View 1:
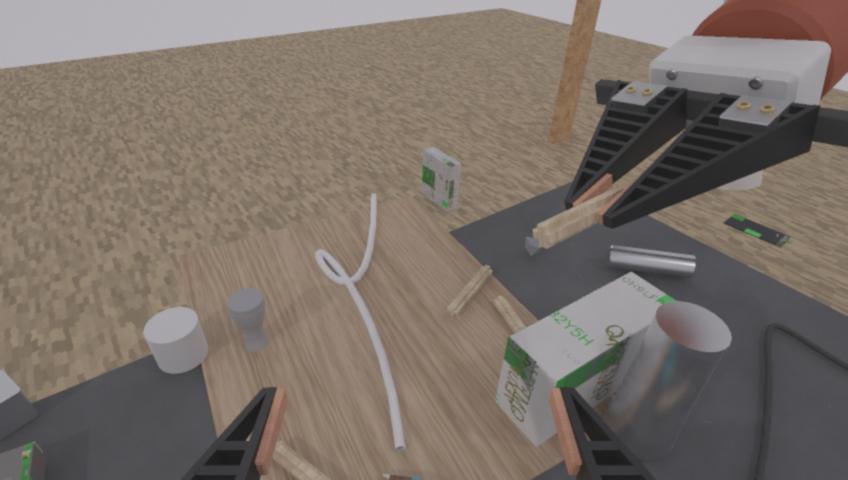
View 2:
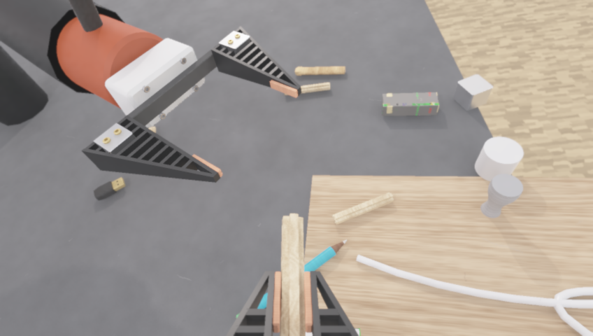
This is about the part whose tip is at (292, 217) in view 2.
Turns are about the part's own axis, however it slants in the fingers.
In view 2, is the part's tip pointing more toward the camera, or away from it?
Away

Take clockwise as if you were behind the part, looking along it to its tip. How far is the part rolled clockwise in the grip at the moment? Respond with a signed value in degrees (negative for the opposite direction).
+9.6

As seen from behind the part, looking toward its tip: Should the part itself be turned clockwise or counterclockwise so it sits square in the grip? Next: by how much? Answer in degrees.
Counterclockwise, 9.6°

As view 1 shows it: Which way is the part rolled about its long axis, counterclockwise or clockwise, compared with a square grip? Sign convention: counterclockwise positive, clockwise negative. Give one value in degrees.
+9.6
